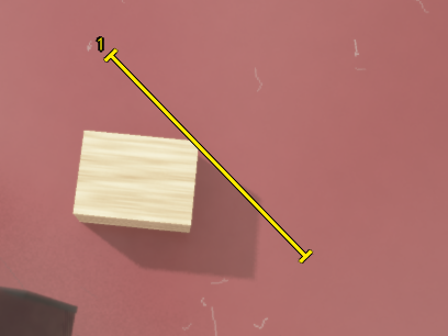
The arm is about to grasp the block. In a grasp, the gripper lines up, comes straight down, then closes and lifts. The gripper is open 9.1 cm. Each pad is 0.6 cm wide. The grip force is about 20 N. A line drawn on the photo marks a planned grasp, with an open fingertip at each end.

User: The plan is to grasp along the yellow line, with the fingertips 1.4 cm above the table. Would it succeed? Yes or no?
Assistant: No
